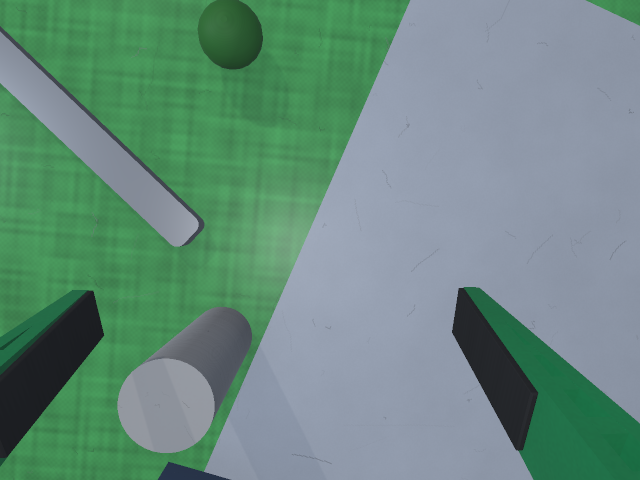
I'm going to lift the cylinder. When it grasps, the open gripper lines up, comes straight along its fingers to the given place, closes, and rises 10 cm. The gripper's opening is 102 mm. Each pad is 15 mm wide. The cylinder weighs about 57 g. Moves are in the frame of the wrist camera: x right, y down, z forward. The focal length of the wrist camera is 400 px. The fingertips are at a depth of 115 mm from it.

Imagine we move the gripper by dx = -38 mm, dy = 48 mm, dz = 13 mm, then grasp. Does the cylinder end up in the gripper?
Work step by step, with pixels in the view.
Open fingertips: (4, 457) and (324, 452)
Their height above the table: 85 mm
Way in: clear.
Between the pads: nothing. They close 3 mm short of it.
Answer: No.

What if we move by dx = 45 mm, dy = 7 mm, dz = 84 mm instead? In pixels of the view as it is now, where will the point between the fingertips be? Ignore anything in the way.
(387, 296)

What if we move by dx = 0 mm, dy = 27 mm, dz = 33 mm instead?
(287, 368)

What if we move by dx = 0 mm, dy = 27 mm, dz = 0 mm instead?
(278, 405)

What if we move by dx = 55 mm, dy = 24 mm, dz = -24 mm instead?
(508, 436)
